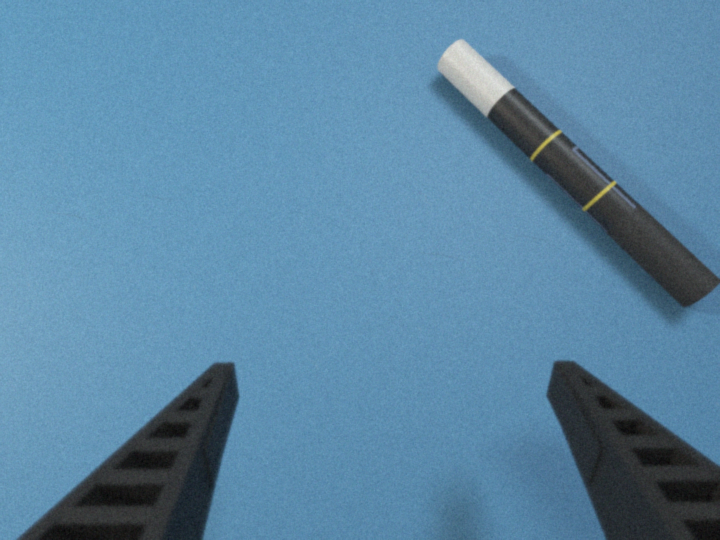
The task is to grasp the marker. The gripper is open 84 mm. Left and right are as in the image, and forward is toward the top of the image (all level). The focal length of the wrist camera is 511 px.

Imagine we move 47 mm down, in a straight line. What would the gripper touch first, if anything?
Nothing

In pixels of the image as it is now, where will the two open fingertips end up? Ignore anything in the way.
(266, 389) and (501, 388)
